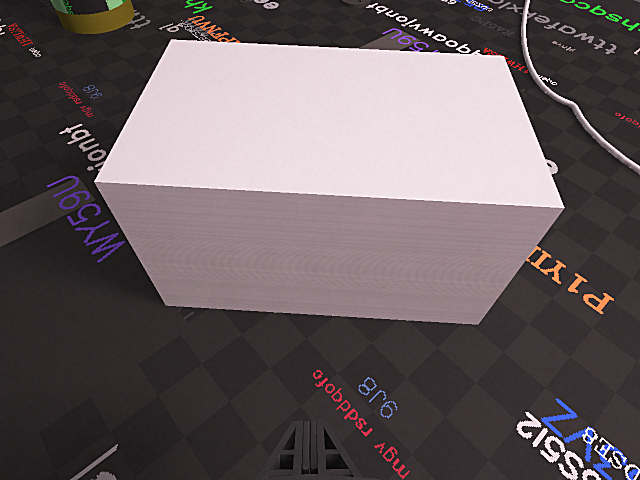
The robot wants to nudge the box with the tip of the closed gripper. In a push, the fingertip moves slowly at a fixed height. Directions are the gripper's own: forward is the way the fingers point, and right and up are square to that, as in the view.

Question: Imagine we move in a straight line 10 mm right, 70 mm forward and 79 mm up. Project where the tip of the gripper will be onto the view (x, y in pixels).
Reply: (334, 162)

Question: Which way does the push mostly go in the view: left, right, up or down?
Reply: up

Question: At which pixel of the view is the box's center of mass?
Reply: (328, 185)

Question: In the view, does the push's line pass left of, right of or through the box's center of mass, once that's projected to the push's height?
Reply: Through it

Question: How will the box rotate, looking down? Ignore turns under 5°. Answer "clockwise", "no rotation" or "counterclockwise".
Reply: no rotation
